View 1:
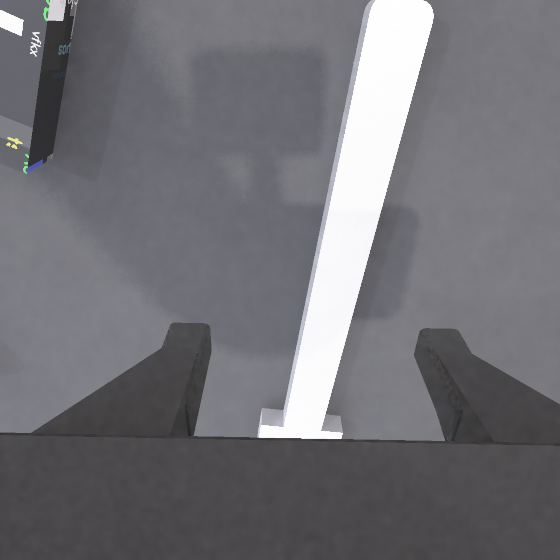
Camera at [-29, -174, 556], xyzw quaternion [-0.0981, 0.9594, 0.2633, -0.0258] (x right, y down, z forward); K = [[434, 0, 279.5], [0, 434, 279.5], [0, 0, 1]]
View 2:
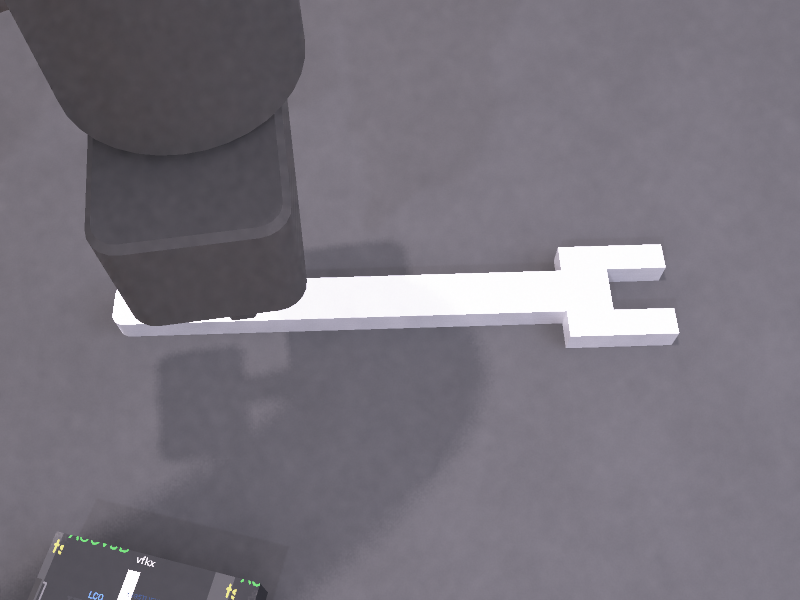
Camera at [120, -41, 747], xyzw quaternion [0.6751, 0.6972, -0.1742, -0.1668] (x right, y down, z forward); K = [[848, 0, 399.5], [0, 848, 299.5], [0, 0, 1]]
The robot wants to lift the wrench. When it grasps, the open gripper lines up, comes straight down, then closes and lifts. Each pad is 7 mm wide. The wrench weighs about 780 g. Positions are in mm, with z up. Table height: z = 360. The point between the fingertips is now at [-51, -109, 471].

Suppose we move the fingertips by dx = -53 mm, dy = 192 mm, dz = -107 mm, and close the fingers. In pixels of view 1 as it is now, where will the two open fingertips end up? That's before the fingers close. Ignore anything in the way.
[274, 468] and [348, 469]

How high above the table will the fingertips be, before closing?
4 mm

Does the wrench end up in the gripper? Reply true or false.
false

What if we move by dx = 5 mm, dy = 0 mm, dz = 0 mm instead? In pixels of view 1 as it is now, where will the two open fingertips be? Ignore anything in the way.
[189, 334] and [395, 339]

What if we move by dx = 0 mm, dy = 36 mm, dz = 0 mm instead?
[196, 434] and [371, 437]
